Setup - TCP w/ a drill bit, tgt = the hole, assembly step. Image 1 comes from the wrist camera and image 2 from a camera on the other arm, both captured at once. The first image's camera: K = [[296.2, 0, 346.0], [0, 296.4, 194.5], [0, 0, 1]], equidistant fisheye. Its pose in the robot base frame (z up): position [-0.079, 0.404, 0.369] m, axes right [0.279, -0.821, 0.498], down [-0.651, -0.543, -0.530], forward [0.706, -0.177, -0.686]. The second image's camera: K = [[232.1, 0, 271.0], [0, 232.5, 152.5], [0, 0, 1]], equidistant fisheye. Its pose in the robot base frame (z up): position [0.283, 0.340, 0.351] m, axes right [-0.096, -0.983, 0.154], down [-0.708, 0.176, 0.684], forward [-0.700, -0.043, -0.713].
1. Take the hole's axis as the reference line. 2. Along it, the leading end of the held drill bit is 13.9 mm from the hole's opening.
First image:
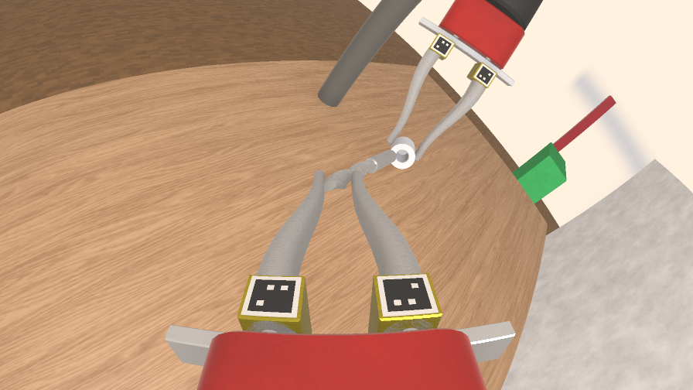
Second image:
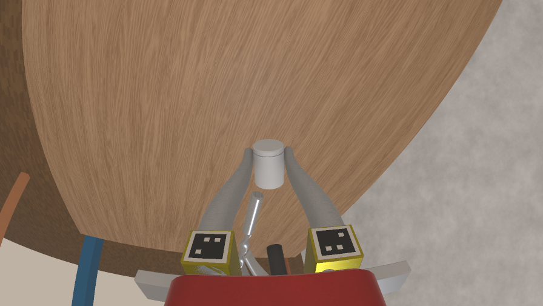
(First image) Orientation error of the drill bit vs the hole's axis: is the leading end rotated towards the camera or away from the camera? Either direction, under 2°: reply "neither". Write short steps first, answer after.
Leading end at [390, 156]
50 mm back along its center line: [368, 166]
If it were straight, that would be at [385, 175]
The difference has a component of 4.6 px towards the camera
At about 1.38 px/mm, that's 4.6 / 1.38 = 3.3 mm
Its back end leans asin(3.3 / 50) = 4° that way, so its leading end points away from the camera
=> away

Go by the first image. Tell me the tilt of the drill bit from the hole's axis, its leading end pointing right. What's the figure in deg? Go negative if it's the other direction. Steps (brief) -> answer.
Leading end at [390, 156]
50 mm back along its center line: [368, 166]
If it were straight, that would be at [385, 175]
The difference has a component of 18.7 px left
At about 1.46 px/mm, that's 18.7 / 1.46 = 12.8 mm
Its back end leans asin(12.8 / 50) = 15° that way, so its leading end points right
=> 15

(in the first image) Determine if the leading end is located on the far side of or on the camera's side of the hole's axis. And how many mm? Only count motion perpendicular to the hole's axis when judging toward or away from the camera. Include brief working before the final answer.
The first image: leading end at [390, 156], hole at [402, 156]
The second image: leading end at [257, 194], hole at [269, 181]
Let g be the gap along the axis, d the offset away from the first image's camera, and s the offset to the right in the first image
s ≈ -9.9 mm
In the first image it looks 0.7 mm out along the axis: 0.27 g + 0.96 d + 0.07 s = 0.7
In the second image it looks 10.8 mm out along the axis: 0.84 g - 0.5 d + 0.21 s = 10.8
Solving: g = 13.9 mm, d = -2.5 mm
=> camera's side, 2.5 mm

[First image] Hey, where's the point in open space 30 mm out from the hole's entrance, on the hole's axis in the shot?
[401, 166]

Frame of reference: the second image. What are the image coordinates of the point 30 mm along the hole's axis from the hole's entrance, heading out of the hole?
[270, 209]

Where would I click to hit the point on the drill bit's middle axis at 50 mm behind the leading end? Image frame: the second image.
[247, 233]

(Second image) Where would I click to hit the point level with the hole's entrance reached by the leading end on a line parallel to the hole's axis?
[256, 180]

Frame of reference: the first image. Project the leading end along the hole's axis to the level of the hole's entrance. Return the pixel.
[391, 151]

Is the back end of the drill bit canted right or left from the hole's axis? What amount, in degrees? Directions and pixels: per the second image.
left, 15°

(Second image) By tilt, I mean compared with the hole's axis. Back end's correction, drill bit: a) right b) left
a

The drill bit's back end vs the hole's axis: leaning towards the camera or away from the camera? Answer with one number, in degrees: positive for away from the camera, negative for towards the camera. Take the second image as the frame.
3
